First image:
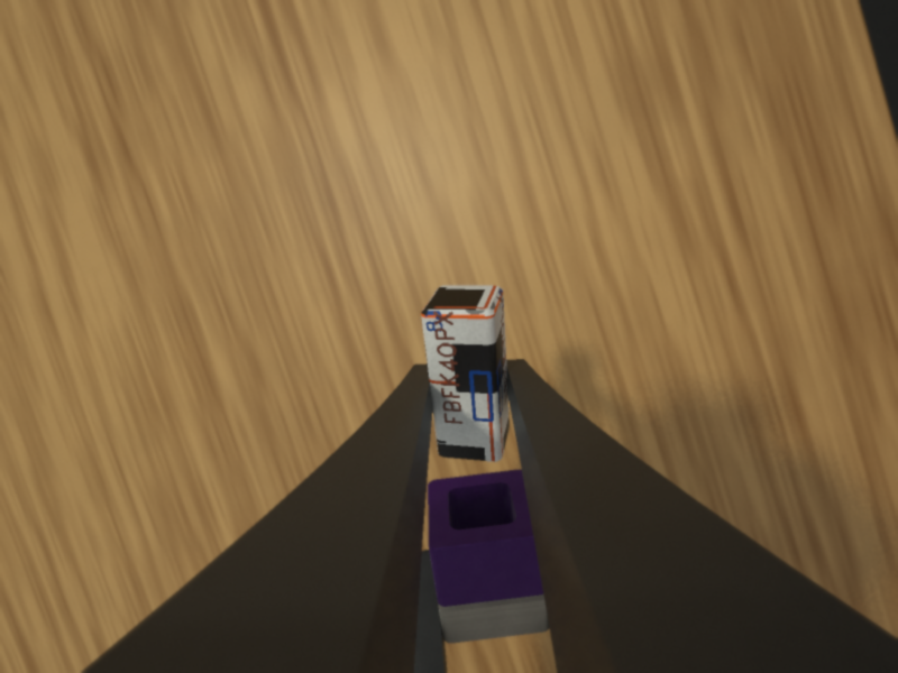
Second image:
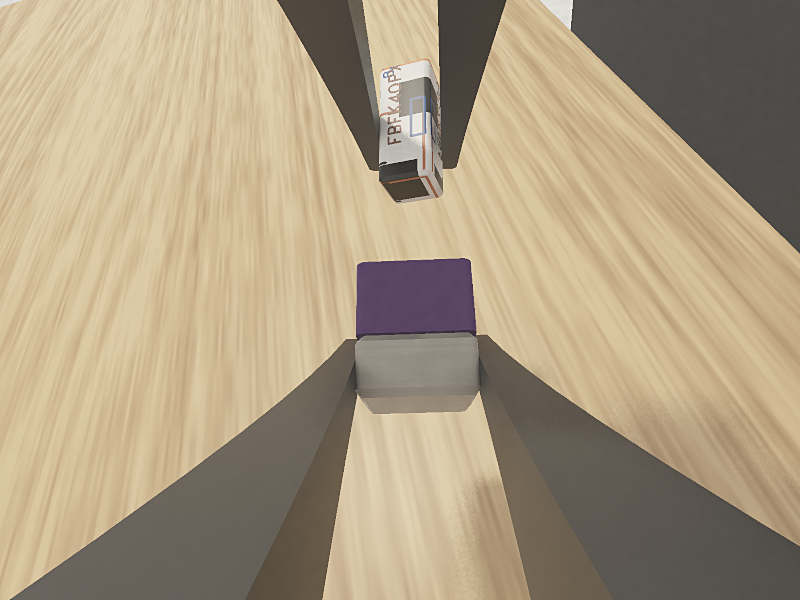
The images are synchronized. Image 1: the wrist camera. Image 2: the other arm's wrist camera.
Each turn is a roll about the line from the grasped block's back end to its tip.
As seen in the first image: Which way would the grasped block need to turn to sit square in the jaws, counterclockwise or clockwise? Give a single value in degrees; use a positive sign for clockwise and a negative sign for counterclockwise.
-13.1
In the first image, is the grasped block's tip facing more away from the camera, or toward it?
away
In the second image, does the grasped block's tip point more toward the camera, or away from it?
toward
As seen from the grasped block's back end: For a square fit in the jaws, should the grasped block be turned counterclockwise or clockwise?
counterclockwise
